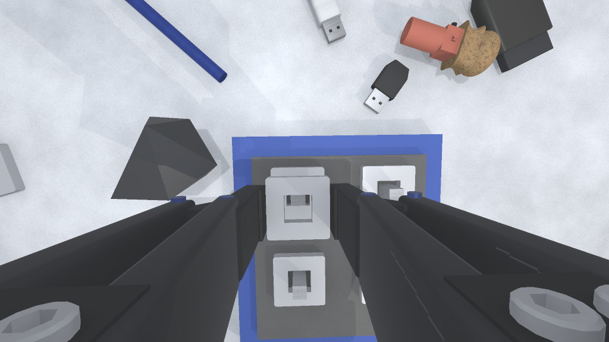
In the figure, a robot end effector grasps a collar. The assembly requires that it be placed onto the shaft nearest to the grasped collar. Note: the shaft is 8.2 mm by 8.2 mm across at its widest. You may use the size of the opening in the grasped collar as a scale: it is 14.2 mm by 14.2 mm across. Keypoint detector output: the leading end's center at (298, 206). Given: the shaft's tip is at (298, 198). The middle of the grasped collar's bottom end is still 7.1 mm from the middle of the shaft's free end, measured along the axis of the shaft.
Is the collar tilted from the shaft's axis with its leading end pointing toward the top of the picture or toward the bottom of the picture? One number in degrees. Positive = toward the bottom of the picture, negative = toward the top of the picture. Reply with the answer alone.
0
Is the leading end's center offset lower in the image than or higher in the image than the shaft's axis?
Lower
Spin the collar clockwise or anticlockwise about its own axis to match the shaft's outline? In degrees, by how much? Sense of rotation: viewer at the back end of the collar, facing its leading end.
0°
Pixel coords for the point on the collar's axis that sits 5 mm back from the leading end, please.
(298, 208)
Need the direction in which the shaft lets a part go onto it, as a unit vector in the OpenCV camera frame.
[-0.03, -0.09, 1.00]
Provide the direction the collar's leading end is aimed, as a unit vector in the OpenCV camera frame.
[-0.03, -0.09, 1.00]
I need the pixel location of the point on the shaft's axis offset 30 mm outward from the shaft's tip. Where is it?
(298, 211)
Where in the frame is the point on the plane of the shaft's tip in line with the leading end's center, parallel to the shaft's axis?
(298, 203)
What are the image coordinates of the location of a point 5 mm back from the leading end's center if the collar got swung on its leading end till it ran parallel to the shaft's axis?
(298, 208)
